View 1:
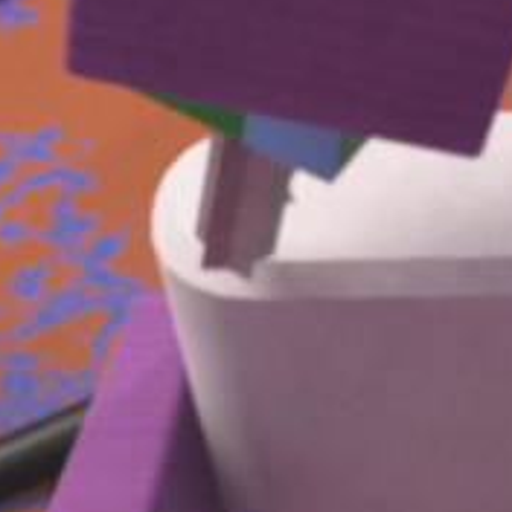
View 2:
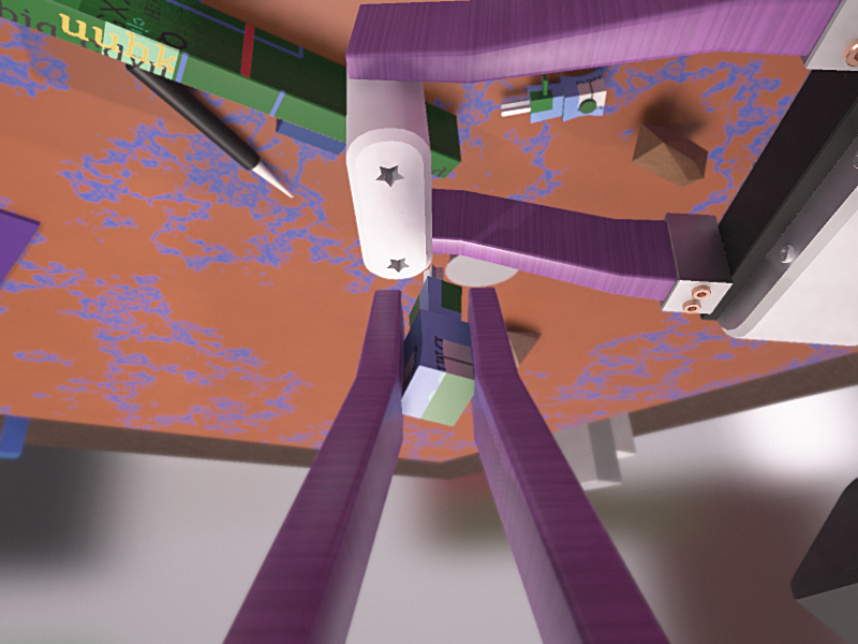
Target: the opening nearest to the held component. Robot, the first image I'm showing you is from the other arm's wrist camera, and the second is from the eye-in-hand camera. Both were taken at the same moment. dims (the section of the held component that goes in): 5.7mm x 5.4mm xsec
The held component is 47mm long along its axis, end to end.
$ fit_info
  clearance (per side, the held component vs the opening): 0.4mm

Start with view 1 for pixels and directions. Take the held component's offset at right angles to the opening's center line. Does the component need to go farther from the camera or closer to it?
Farther from the camera, by 9.5 mm.

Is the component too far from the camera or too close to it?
Too close to the camera, by 9.5 mm.

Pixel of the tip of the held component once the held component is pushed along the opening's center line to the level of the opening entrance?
(237, 281)

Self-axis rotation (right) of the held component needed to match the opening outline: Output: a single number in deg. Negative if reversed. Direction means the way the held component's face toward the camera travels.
22

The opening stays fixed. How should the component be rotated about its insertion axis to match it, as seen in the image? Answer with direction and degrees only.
counterclockwise 22 degrees

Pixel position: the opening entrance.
(261, 184)

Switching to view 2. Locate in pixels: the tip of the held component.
(434, 271)

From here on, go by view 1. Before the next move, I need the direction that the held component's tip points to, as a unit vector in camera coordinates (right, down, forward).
[-0.27, 0.68, 0.68]

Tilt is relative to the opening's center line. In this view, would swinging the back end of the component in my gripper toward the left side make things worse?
No

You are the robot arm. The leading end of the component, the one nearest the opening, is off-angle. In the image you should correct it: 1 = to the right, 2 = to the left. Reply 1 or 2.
1

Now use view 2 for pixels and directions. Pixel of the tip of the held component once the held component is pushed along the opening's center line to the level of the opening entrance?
(433, 264)

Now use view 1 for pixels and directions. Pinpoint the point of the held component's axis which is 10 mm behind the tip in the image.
(254, 142)

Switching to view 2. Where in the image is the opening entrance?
(398, 264)

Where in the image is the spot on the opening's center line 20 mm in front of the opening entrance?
(401, 324)

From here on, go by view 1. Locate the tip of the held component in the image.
(231, 254)

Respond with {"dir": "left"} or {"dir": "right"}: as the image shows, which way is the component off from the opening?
{"dir": "left"}

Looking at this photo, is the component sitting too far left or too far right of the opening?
It's sitting too far left.

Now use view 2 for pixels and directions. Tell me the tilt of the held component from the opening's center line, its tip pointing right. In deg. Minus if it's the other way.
3

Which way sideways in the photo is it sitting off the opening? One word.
right

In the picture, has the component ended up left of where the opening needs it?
No
